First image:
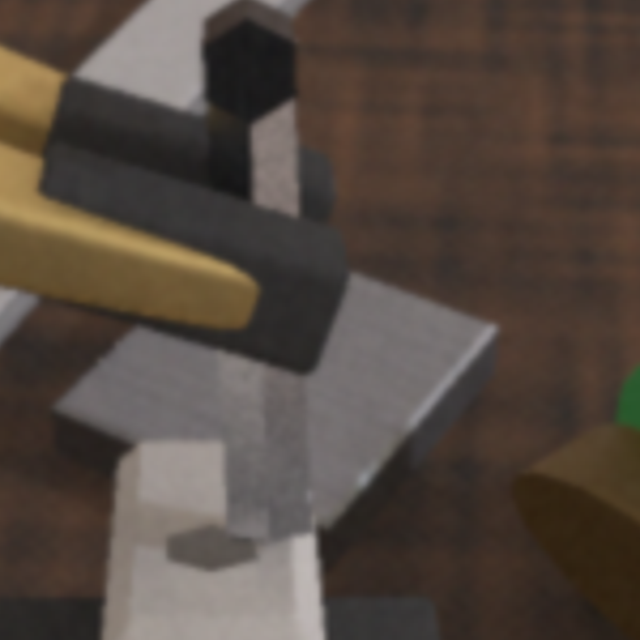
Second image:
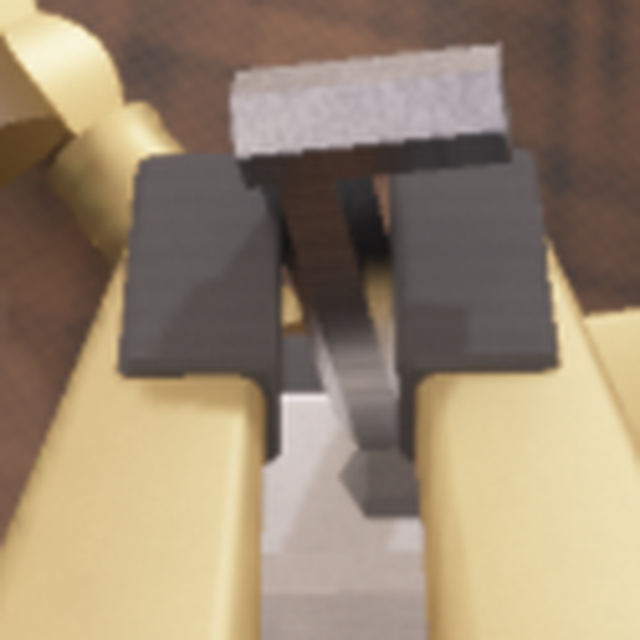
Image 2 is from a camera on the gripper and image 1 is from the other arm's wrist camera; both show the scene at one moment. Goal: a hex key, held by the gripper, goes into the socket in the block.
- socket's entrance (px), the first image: (211, 547)
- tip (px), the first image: (269, 530)
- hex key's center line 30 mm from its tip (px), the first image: (249, 80)
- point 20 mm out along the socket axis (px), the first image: (211, 263)
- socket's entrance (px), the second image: (393, 475)
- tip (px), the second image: (384, 412)
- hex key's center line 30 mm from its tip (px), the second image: (305, 145)
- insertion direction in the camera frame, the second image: [0.05, 0.72, 0.70]
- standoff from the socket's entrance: 1.1 mm
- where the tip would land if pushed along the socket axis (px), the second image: (384, 421)
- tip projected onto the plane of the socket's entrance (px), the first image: (269, 544)
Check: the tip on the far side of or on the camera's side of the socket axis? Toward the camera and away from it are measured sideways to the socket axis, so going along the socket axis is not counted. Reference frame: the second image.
far side
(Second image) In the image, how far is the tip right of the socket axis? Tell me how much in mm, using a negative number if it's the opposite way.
-0.4
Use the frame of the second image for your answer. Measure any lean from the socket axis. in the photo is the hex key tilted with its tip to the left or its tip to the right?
right
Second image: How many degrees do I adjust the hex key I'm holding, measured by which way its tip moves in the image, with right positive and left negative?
-7°
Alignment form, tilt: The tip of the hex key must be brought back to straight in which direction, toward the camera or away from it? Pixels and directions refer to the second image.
The tip must be brought back 3° toward the camera.
